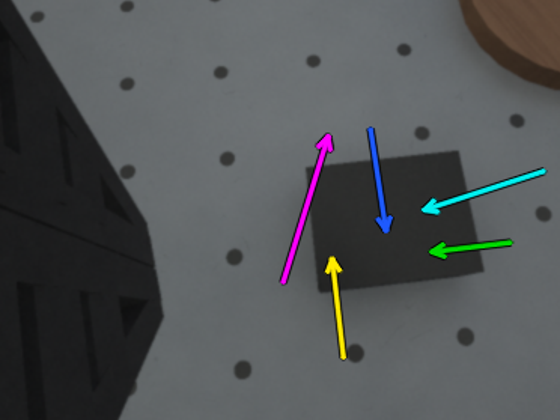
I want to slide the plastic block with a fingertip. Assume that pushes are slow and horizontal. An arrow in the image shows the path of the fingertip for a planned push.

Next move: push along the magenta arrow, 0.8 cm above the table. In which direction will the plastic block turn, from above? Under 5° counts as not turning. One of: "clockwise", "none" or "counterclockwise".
clockwise
